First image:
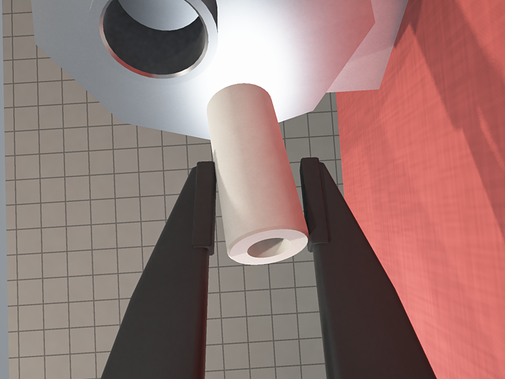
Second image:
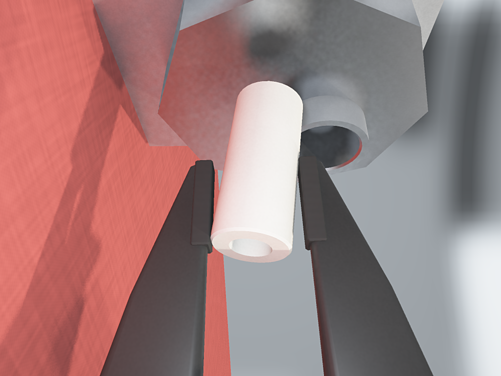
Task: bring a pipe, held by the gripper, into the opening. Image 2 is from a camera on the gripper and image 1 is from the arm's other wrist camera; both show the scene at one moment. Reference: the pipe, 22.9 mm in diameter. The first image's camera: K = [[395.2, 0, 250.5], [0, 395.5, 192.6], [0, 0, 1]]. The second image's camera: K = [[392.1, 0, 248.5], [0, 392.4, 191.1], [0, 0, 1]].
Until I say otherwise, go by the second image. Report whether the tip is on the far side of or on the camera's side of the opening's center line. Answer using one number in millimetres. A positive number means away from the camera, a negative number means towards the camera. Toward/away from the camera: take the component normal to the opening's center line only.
-30.8
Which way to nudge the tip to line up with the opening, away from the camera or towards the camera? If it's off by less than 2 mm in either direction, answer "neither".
away
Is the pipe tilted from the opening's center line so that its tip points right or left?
right
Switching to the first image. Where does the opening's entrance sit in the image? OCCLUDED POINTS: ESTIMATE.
(155, 37)
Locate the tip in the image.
(239, 108)
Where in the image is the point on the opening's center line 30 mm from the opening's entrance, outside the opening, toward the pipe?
(146, 115)
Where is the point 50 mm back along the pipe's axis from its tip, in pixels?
(267, 238)
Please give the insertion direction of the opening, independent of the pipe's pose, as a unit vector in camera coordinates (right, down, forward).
[-0.06, -0.85, 0.53]
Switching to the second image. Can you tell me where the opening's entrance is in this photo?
(323, 150)
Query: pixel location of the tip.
(269, 106)
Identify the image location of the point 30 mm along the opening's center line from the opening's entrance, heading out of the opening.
(330, 215)
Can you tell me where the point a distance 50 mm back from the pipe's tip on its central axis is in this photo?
(251, 238)
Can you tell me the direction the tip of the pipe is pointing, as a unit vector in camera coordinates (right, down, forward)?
[0.13, -0.85, 0.51]
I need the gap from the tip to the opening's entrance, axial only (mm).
2.5 mm
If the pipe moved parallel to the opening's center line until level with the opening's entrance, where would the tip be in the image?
(269, 101)
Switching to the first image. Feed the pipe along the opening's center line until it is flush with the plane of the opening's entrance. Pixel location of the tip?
(239, 103)
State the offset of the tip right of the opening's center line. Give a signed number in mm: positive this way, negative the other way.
26.5
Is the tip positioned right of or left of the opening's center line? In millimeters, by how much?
right, 26.5 mm
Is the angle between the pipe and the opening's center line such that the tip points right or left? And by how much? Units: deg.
left, 6°
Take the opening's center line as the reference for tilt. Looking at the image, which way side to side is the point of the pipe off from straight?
Left
